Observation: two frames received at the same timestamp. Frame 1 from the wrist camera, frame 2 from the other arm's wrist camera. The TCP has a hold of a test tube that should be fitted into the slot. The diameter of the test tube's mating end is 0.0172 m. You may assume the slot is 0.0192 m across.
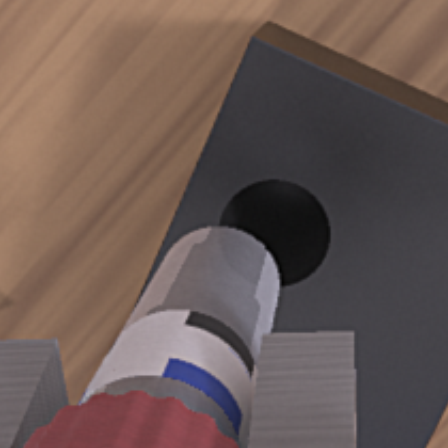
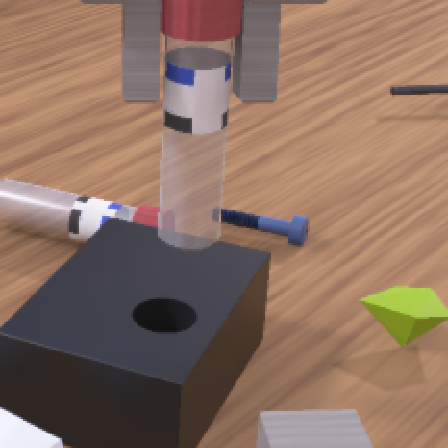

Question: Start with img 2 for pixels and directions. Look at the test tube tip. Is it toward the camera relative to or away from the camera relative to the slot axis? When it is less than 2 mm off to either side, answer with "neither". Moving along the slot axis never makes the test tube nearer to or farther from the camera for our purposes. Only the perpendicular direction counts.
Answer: neither
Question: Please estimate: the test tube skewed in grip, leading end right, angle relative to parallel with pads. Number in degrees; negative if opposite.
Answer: 0
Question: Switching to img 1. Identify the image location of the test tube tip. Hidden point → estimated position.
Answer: x=220, y=281
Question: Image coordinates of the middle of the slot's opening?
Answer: x=274, y=234
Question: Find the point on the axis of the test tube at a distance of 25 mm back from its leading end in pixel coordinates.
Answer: x=194, y=348
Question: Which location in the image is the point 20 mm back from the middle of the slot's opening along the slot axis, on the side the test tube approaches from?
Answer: x=264, y=270
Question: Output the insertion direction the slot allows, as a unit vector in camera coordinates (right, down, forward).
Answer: [-0.03, -0.22, 0.98]
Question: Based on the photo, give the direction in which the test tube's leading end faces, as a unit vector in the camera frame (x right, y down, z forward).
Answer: [-0.03, -0.22, 0.98]
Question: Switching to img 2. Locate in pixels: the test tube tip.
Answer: x=188, y=237
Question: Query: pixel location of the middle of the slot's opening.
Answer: x=164, y=315
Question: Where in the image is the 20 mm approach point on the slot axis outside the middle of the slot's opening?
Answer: x=166, y=256
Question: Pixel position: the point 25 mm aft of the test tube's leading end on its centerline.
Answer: x=193, y=155
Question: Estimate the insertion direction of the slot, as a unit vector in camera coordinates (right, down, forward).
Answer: [0.00, 0.87, 0.48]
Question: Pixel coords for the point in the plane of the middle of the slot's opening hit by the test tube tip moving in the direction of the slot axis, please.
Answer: x=184, y=316
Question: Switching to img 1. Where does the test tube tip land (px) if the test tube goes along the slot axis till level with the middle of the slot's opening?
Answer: x=239, y=231
